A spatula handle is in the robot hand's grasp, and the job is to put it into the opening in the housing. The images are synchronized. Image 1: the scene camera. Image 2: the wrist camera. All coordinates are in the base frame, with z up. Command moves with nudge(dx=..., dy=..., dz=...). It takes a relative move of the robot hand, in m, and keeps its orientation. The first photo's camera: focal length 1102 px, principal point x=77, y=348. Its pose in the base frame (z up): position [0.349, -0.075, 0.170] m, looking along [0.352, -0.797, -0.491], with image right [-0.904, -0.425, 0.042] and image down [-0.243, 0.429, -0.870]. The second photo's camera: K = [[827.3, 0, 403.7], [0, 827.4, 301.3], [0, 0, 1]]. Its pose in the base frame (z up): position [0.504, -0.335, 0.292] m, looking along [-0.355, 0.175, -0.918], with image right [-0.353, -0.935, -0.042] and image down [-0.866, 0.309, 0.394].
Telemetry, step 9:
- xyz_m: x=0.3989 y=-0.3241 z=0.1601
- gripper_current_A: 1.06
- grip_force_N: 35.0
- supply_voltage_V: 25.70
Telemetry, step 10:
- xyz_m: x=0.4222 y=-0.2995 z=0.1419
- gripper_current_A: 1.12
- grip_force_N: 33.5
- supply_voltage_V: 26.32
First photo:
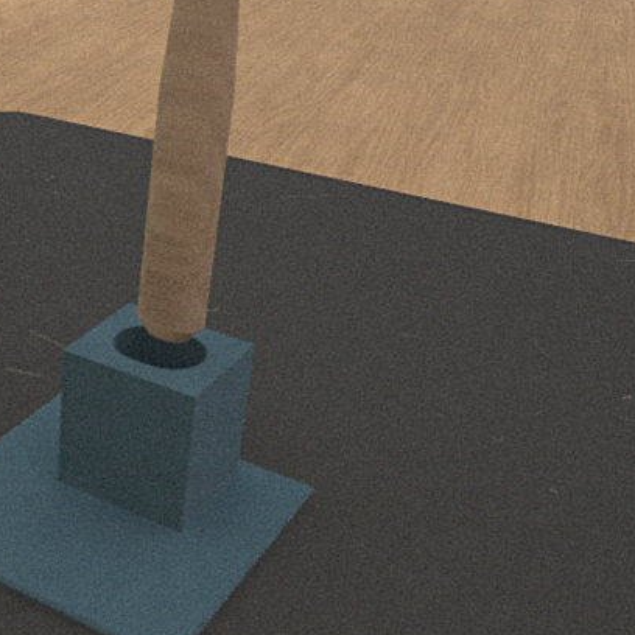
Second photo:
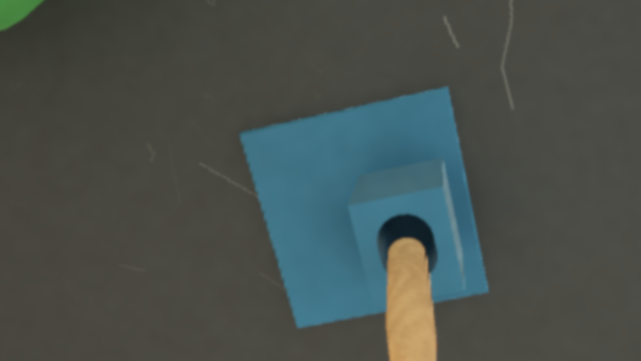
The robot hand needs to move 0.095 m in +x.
nudge(dx=0.0950, dy=0.0000, dz=0.0000)
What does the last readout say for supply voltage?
26.32 V
